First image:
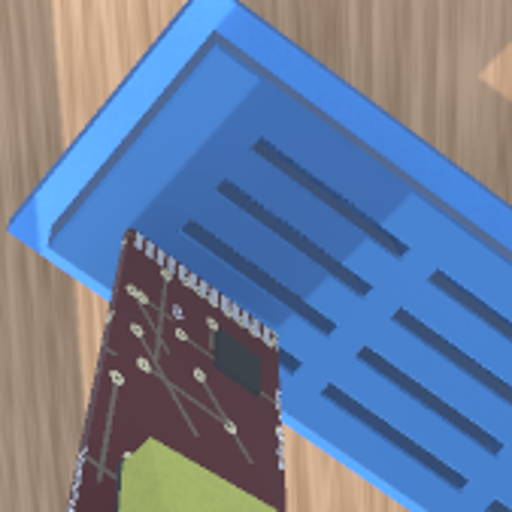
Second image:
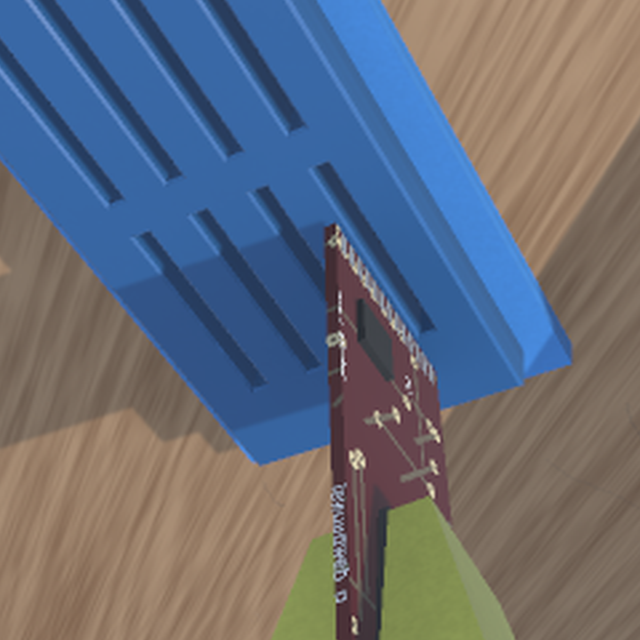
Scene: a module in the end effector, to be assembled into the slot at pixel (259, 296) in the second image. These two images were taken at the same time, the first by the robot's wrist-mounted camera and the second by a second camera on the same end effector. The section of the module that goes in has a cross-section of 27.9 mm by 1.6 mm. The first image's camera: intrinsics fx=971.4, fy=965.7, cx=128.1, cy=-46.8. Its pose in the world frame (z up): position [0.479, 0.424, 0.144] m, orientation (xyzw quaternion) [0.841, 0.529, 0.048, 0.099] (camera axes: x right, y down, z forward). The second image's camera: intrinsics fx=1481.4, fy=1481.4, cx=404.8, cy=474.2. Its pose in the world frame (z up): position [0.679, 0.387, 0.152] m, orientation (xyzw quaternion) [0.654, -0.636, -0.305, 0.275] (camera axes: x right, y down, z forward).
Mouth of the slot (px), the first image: [295, 240]
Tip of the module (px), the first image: [200, 283]
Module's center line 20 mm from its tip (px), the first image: [195, 375]
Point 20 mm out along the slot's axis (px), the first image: [318, 318]
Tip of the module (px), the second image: [382, 302]
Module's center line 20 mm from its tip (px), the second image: [390, 415]
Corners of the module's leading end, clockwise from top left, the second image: [323, 226], [335, 221], [436, 371], [425, 375]
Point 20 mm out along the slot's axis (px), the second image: [239, 409]
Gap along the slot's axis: 1 mm
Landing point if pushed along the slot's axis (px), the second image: [382, 299]
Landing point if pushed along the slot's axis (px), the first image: [200, 281]

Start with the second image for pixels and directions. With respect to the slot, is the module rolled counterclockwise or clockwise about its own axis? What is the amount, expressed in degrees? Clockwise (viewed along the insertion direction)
0.2 deg clockwise

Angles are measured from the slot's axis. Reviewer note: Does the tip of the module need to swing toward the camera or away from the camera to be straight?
The tip needs to swing 2.0° toward the camera.

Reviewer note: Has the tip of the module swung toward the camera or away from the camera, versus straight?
The tip has swung 2.0° away from the camera.

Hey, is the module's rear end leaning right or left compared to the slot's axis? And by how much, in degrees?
5.9 deg right

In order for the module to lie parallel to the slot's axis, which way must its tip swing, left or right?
Right

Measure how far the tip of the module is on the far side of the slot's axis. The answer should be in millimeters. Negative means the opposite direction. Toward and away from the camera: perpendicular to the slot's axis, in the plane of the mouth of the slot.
-2

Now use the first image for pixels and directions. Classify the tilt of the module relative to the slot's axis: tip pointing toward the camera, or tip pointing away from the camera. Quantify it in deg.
2.7 deg toward

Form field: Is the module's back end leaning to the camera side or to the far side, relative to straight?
The back end leans 2.7° to the far side.
